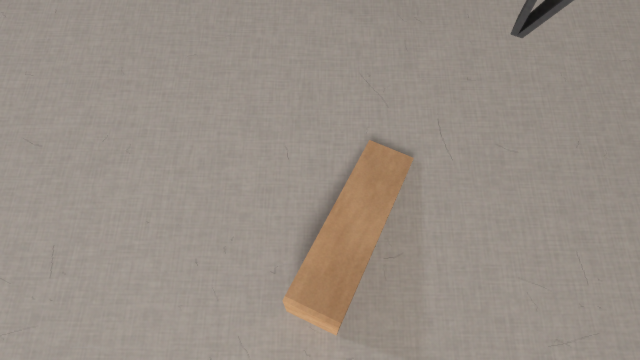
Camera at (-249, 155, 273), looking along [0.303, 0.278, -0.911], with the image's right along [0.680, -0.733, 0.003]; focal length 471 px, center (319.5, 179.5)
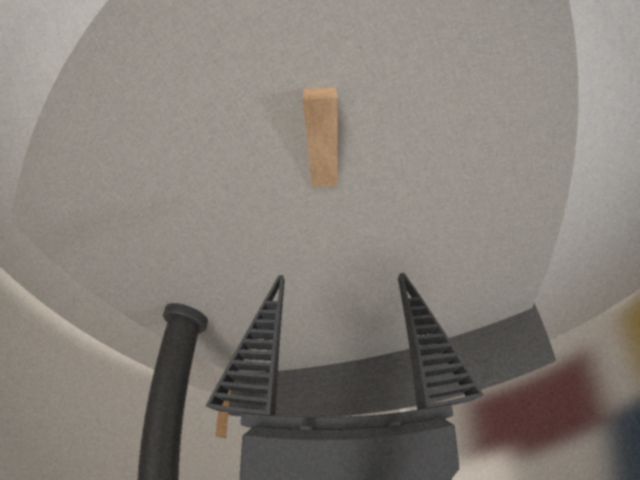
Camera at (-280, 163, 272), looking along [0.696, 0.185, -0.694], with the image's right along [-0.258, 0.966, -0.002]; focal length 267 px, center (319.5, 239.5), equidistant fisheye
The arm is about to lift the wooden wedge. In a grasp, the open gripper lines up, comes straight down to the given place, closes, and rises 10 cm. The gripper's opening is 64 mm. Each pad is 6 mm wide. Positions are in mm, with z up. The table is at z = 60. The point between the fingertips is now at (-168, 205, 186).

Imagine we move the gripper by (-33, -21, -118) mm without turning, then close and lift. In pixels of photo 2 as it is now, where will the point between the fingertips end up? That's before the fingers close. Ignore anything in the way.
(320, 127)

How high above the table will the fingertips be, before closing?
8 mm

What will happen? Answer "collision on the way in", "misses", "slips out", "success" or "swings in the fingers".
success
